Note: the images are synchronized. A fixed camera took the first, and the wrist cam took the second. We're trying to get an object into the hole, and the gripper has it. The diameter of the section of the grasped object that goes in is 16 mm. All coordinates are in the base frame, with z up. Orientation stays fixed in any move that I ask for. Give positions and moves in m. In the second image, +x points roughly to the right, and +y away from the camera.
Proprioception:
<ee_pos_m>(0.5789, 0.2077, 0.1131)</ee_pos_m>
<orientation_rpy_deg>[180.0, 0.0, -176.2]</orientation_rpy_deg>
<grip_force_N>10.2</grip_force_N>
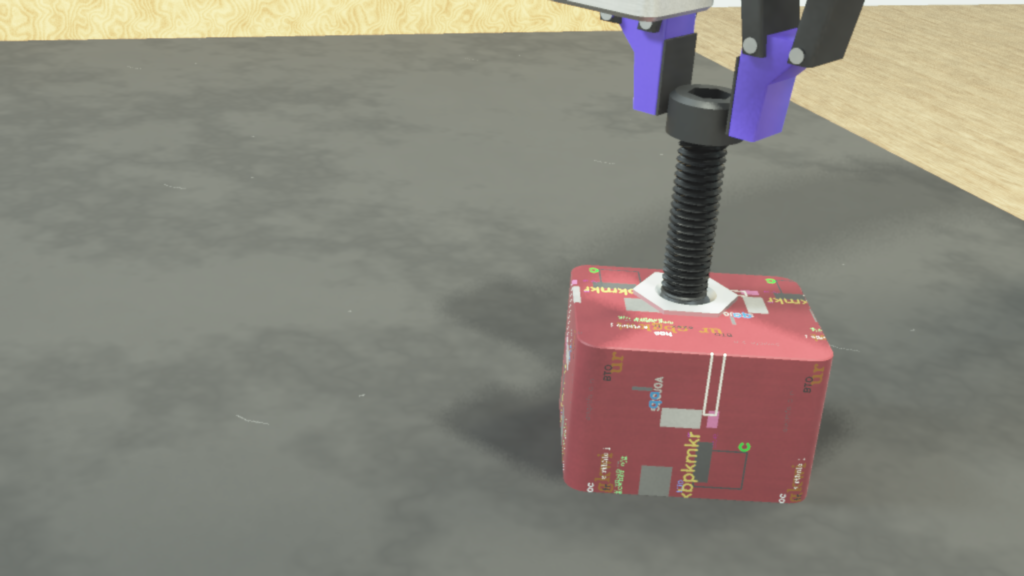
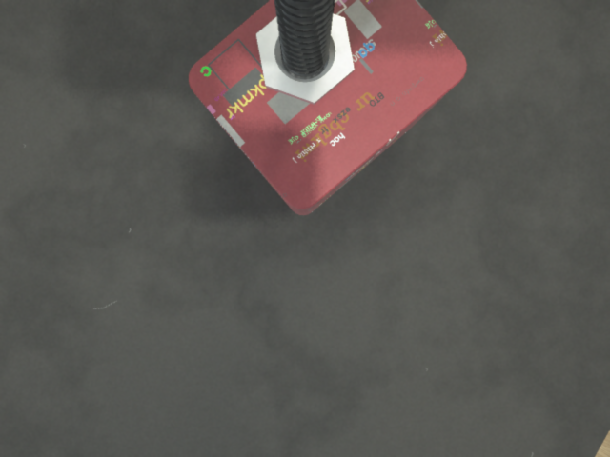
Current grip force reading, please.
10.2 N
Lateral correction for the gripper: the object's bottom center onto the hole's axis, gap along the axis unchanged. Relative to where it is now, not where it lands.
(0.0001, 0.0012, 0.0000)
